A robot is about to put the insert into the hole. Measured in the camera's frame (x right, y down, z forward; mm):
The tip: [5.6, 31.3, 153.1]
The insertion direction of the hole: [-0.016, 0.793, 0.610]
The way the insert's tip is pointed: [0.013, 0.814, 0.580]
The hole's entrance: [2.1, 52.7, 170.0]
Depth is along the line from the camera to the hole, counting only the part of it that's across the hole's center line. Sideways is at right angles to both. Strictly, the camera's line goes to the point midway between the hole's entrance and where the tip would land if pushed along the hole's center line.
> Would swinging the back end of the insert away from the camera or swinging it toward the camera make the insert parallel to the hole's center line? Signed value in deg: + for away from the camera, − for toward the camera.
-2

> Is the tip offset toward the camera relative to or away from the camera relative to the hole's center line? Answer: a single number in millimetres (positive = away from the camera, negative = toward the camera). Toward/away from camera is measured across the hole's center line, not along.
-0.2

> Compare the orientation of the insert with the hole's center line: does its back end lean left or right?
Left

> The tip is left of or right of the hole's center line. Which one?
Right
